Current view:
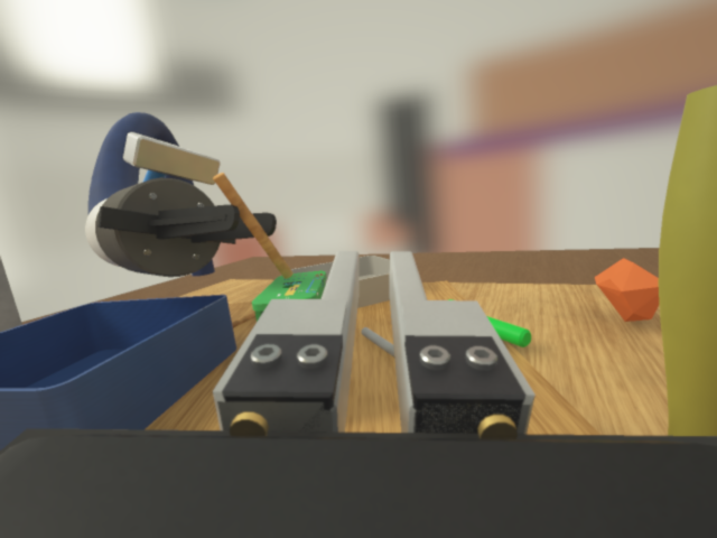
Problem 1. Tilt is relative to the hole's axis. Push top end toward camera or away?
away

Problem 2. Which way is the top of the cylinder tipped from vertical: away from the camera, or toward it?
toward

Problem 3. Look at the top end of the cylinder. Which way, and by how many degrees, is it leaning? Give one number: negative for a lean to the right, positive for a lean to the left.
+23°

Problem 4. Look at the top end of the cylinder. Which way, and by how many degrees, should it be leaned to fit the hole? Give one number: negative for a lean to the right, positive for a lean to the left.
-23°

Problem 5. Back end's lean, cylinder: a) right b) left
b

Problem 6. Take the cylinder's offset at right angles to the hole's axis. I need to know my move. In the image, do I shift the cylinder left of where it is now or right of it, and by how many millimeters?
Left of it, 1.1 mm

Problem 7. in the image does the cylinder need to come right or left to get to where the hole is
left
